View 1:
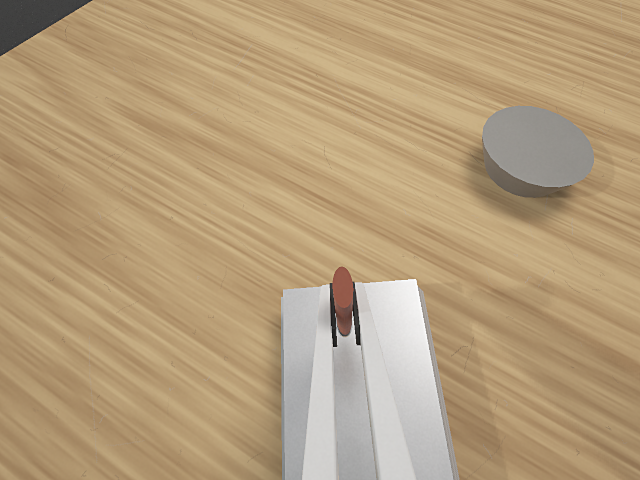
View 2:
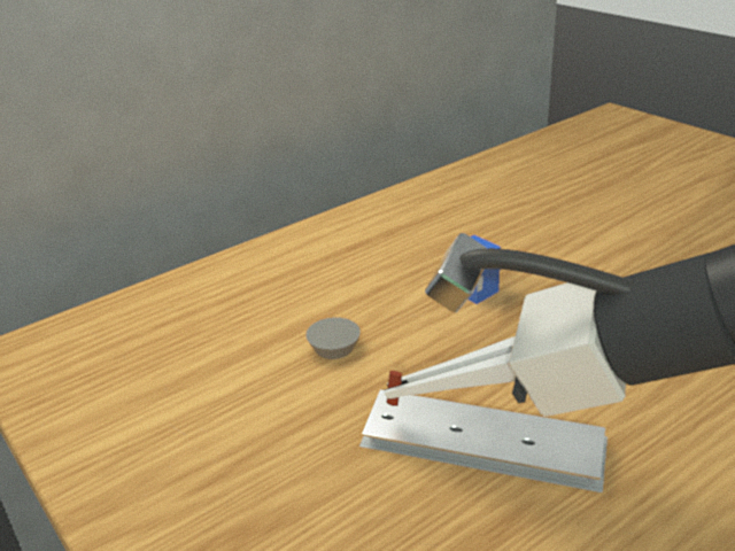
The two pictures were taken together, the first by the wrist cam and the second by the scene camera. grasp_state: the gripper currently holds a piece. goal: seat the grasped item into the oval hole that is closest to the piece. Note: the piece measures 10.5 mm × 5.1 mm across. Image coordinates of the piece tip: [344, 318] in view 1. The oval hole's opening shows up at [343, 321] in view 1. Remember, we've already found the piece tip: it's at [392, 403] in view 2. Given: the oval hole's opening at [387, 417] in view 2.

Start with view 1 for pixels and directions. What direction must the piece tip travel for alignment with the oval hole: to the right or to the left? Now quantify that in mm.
left, 0.2 mm
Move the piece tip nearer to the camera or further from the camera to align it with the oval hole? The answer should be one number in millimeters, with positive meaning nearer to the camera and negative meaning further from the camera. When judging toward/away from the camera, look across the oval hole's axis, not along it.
-5.0
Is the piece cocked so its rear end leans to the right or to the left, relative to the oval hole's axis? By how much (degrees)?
0 deg
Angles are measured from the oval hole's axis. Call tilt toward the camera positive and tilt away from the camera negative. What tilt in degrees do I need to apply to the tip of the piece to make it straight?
+8°
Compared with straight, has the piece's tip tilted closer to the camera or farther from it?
Farther from the camera.
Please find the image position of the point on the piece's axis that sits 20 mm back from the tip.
[343, 303]
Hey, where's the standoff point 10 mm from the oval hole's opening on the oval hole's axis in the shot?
[343, 311]
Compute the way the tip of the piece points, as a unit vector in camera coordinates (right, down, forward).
[0.05, 0.38, 0.93]
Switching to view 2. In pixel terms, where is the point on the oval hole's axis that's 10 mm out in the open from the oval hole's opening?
[386, 408]
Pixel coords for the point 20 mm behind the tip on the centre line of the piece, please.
[394, 387]
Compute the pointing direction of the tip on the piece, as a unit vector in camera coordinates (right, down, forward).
[-0.06, 0.77, 0.63]
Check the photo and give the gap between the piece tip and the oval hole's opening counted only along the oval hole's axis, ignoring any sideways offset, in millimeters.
16.9 mm
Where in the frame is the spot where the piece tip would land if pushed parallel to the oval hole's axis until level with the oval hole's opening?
[393, 418]
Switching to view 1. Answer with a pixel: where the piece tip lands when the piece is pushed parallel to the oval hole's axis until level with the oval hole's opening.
[345, 335]
